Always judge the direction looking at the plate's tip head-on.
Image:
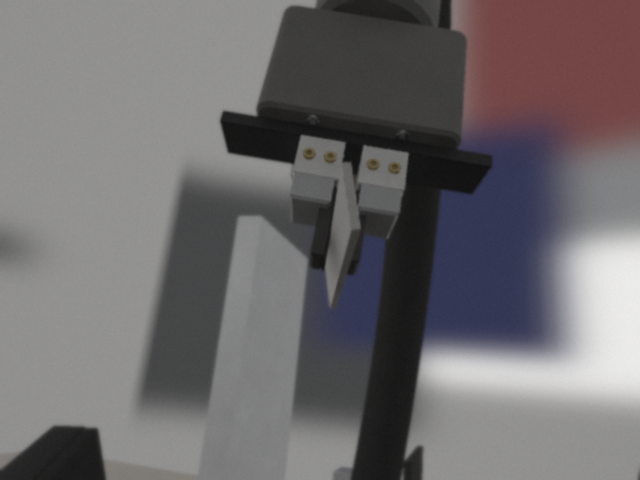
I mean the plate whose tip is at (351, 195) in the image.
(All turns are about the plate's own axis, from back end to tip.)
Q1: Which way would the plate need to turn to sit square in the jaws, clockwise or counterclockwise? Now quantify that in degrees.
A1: Clockwise, 16 degrees
